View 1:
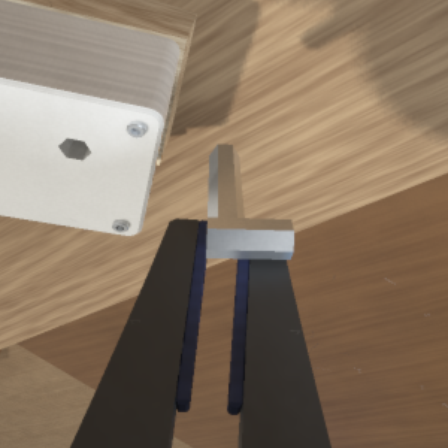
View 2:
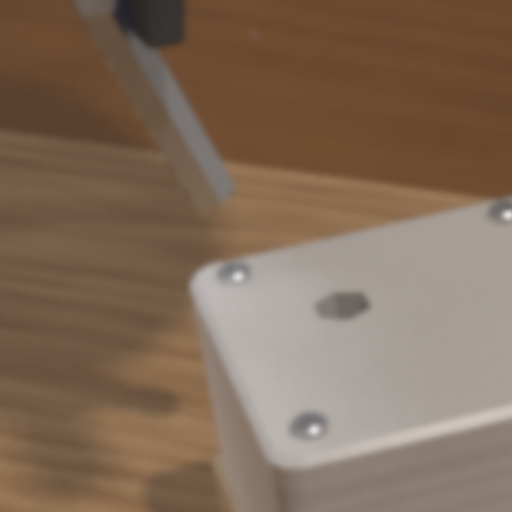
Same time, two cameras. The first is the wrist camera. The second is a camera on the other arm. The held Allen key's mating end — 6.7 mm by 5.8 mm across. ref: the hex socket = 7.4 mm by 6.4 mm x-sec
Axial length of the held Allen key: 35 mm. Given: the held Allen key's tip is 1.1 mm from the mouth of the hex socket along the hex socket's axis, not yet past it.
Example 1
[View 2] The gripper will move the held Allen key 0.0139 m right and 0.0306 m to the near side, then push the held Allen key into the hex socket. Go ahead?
No. Swing the held Allen key's tail end 20° right and 4° to the far side, pivoting on its tip. Twist it 10° clockwise, as seen from its tail end. Then make that move, and push it straight in.
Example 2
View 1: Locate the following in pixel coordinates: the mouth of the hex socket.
(75, 149)
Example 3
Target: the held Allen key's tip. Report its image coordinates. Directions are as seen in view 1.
(224, 155)
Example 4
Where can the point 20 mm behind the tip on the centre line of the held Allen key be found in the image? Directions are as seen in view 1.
(225, 202)
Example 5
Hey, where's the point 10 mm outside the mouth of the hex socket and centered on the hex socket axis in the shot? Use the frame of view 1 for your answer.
(61, 183)
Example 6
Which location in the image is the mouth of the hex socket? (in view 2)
(342, 305)
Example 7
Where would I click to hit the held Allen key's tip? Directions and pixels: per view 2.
(215, 198)
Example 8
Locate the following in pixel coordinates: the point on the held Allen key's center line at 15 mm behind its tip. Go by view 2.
(157, 100)
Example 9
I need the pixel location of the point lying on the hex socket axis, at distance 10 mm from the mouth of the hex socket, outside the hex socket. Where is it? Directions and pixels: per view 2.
(332, 227)
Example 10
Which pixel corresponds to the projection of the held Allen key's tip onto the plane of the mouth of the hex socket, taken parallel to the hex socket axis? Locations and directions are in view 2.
(216, 206)
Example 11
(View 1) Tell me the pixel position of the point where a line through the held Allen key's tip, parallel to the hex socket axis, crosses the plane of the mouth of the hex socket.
(224, 151)
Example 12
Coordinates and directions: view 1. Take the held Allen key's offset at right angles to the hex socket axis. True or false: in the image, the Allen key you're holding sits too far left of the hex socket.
False
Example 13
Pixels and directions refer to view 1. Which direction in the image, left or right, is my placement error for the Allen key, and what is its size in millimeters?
Right, 32.3 mm
